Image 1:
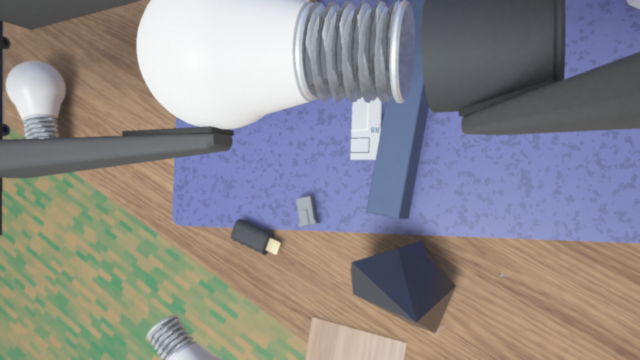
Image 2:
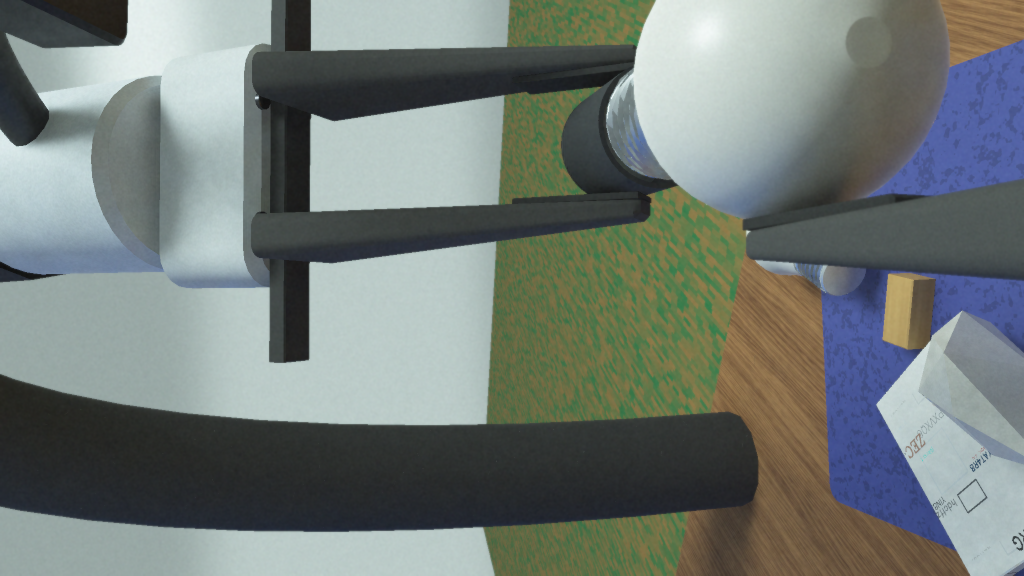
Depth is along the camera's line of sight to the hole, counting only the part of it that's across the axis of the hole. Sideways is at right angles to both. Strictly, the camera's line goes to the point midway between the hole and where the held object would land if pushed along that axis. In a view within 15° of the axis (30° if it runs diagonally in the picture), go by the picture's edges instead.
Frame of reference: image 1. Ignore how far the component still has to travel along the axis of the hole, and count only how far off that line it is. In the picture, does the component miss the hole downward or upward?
It misses upward in the picture.

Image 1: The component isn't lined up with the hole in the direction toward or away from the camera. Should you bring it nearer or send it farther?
Farther

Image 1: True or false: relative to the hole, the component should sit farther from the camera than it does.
True

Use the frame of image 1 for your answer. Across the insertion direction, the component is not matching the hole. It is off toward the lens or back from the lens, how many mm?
Toward the lens, 1.9 mm.

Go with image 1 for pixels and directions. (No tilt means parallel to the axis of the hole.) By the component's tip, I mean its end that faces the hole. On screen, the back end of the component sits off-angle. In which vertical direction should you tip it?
Down

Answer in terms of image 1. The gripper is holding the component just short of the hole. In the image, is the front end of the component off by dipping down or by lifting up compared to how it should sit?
down

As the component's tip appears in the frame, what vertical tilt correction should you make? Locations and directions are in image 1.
Tip tilted up

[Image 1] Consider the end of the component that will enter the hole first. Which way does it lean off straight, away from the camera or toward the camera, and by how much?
Away from the camera, 3°

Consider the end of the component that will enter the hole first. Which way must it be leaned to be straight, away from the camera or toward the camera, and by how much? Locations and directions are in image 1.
Toward the camera, 3°

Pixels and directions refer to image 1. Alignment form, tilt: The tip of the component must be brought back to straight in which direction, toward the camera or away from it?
The tip must be brought back 3° toward the camera.
